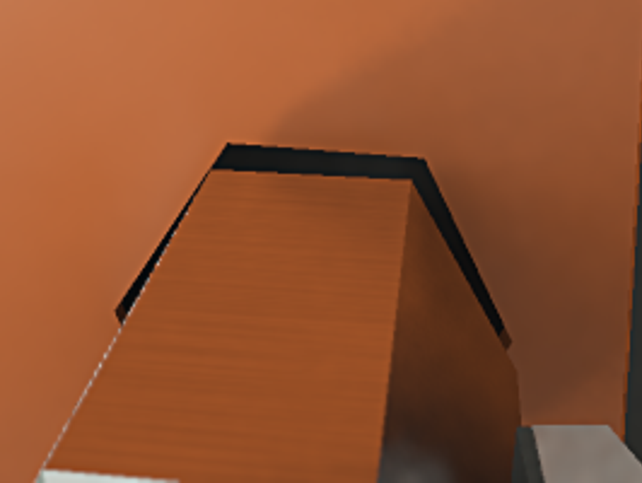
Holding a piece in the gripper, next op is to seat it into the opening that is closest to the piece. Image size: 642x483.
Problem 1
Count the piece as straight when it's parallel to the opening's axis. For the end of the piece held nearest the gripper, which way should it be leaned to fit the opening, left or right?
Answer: right
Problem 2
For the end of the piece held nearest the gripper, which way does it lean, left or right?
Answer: left
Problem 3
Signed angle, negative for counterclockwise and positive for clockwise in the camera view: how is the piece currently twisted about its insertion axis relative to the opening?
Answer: -4.4°
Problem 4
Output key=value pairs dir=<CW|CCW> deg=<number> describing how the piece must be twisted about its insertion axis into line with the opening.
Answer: dir=CW deg=4.4
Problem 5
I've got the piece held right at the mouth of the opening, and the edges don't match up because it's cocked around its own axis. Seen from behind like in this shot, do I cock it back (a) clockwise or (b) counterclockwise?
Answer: a
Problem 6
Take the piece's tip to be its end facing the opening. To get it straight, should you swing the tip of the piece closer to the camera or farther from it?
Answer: closer
